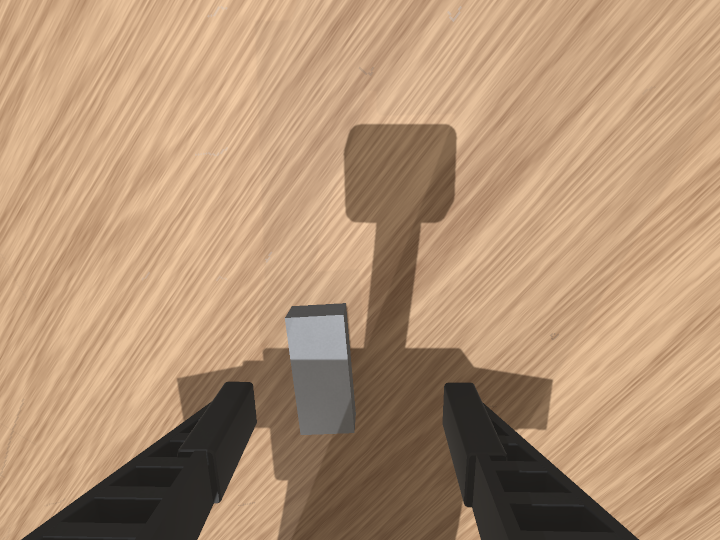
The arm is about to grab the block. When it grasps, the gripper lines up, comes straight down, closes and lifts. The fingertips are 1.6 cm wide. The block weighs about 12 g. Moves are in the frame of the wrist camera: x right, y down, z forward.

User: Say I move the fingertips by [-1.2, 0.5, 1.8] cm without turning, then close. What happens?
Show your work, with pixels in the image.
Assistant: Open fingertips: [238, 400] and [403, 401]
Their height above the table: 0.3 cm
Way in: clear.
The fingers overlap it by 0.9 cm from their tips.
Width at the pads: 2.1 cm
Once gripped, the pads press on it head-on.
Weight: about 12 g
Center of mass: [323, 369], 1.6 cm horizontally from the middle of where it's gripped
The pads can hold that.
Answer: It's held firmly, and lifts cleanly.

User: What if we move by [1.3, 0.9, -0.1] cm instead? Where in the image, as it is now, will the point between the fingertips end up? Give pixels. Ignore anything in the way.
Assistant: [382, 429]

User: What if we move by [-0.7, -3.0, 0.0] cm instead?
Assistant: [330, 321]

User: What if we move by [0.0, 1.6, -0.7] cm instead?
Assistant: [347, 457]
